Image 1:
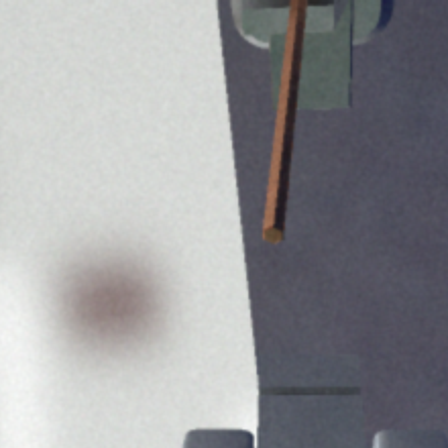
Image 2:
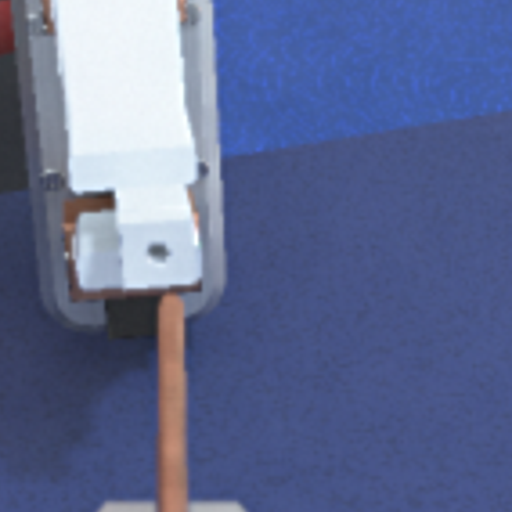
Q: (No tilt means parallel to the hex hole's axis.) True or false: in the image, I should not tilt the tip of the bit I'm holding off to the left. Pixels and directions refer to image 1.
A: True
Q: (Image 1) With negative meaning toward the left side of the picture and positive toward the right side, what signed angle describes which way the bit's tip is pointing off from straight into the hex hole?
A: -4°
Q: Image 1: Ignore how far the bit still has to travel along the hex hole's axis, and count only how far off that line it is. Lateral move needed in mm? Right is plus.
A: 4 mm
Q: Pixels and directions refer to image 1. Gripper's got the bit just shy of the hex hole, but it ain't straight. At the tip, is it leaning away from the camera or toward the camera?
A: Away
